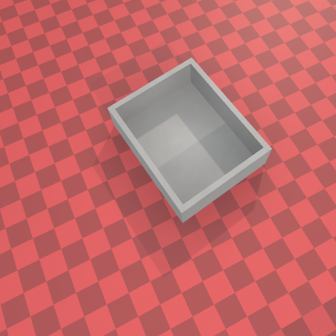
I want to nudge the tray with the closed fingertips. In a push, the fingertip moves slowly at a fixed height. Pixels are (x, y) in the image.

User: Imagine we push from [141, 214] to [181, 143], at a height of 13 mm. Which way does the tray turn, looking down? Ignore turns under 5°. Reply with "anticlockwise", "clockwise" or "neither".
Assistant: neither

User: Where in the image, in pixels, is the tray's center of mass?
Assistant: [187, 138]
